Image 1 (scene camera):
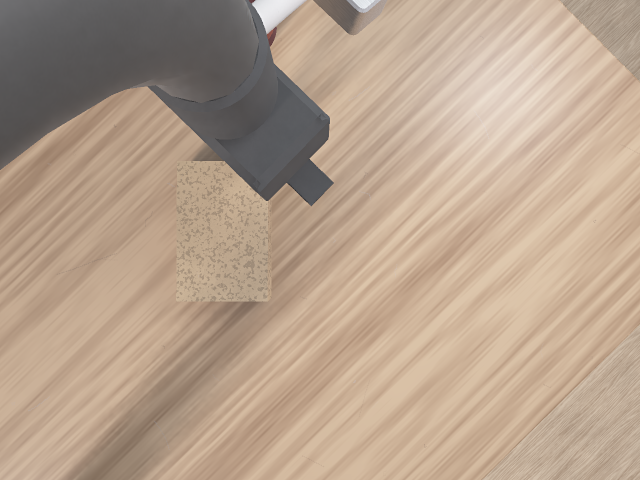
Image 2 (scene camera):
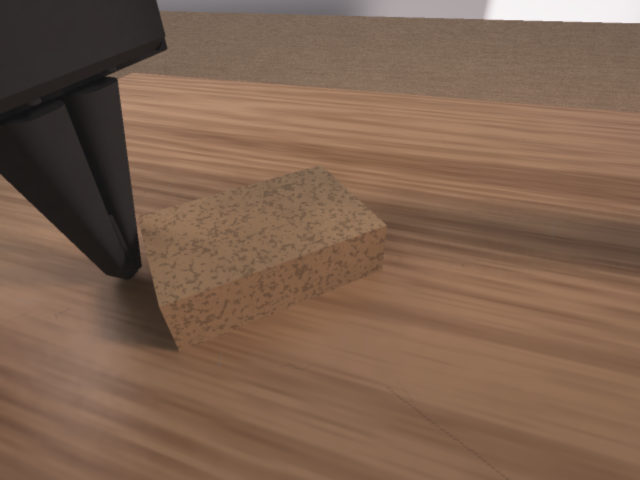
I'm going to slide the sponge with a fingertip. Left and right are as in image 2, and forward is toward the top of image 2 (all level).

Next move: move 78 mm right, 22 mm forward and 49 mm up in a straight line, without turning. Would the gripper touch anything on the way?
Yes
